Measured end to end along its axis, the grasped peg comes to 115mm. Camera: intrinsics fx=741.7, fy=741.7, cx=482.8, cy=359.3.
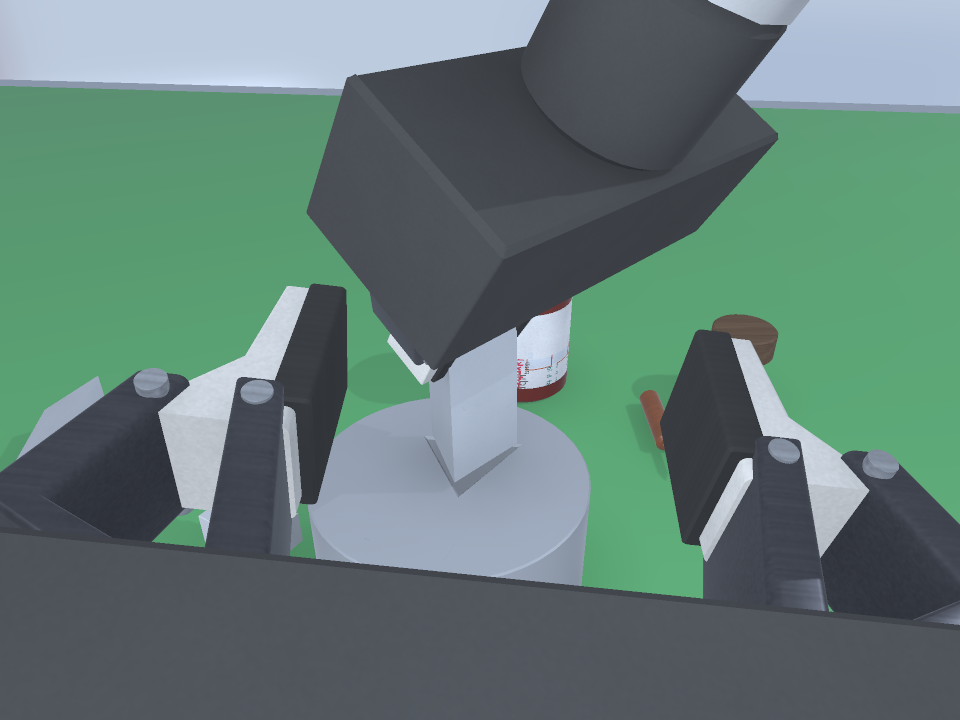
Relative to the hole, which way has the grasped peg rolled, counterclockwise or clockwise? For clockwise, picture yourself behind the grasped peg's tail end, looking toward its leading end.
clockwise
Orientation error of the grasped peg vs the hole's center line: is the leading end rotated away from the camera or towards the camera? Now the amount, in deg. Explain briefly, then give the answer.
Leading end at x=468, y=454
30 mm back along its center line: x=465, y=393
If it were straight, that would be at x=467, y=396
The difference has a component of 3.4 px away from the camera
At about 1.36 px/mm, that's 3.4 / 1.36 = 2.5 mm
Its tail end leans asin(2.5 / 30) = 5° that way, so its leading end points towards the camera
Final answer: towards, 5°
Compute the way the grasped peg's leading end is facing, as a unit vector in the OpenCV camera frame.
[0.02, 0.90, 0.44]
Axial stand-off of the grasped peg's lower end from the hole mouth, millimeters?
1.6 mm
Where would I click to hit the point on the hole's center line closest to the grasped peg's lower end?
x=468, y=454
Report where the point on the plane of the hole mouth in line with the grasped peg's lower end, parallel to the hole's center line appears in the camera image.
x=468, y=457
